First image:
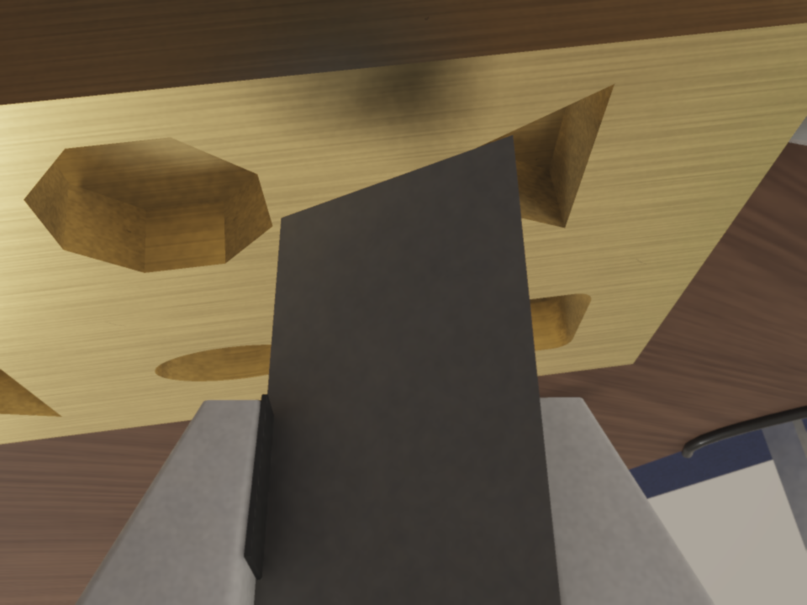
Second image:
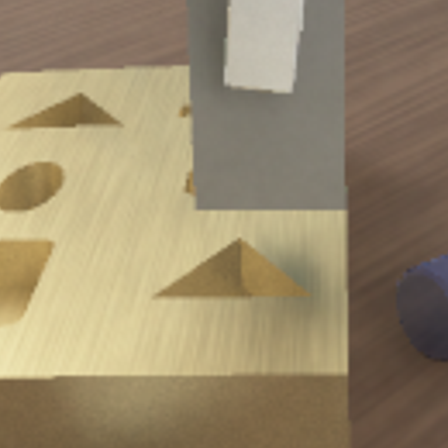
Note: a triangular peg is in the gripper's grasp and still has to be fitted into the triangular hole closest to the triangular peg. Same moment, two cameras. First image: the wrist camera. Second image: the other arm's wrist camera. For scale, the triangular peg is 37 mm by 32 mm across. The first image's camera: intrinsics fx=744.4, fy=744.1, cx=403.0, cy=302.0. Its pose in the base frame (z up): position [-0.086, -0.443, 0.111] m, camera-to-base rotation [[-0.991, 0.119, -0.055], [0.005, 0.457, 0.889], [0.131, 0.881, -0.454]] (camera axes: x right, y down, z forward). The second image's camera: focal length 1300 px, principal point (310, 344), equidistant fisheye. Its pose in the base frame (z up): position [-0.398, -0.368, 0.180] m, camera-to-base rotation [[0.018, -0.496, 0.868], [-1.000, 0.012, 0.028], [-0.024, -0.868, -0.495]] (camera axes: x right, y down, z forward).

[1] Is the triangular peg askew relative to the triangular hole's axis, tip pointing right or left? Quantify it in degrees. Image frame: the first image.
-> right, 7°

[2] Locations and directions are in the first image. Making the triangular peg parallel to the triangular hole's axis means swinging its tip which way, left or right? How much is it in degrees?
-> left, 7°

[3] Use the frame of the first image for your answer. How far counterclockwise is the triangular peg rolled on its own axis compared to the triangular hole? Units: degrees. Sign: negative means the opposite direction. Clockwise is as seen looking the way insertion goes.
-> -1

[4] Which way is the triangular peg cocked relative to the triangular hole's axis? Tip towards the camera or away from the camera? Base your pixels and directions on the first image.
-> away

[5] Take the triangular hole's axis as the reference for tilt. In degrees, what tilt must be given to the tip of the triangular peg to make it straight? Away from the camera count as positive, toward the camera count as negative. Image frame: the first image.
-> -2°

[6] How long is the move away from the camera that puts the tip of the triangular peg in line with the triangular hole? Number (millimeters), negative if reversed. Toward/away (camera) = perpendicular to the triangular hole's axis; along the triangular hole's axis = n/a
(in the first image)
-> 12.7

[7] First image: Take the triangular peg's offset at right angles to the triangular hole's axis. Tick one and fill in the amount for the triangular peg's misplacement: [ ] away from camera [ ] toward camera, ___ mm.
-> Toward camera, 12.7 mm
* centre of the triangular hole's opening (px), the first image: (521, 173)
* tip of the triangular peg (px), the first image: (424, 217)
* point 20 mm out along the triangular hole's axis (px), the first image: (547, 275)
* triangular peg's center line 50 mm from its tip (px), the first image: (434, 569)
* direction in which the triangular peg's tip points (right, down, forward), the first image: [-0.01, -0.89, 0.46]
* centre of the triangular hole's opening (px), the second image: (233, 276)
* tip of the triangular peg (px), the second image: (272, 197)
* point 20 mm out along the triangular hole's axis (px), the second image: (229, 201)
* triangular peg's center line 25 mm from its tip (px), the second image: (270, 101)
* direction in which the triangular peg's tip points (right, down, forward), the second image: [0.01, 0.92, 0.39]
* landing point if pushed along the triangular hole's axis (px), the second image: (274, 242)
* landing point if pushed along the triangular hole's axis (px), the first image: (412, 150)

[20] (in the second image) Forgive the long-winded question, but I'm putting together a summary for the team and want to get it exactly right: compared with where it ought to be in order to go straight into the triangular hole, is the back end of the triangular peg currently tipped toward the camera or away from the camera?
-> Away

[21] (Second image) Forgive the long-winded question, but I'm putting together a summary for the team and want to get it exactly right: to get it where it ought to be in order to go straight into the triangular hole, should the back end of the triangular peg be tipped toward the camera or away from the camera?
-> Toward
